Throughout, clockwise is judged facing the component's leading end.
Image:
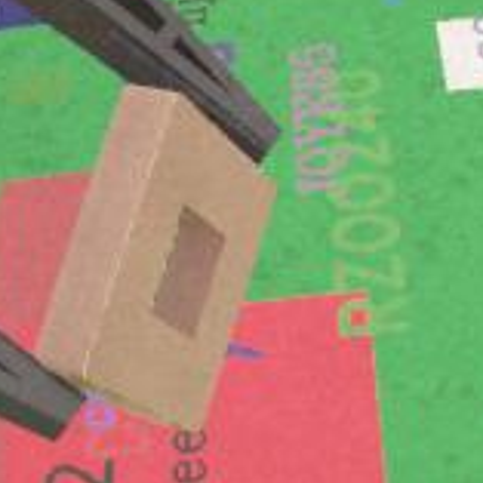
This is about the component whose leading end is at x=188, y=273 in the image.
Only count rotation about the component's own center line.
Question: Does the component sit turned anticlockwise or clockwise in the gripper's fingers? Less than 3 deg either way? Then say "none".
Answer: Anticlockwise

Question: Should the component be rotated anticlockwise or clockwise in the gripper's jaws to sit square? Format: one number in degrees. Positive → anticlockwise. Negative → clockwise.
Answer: -29
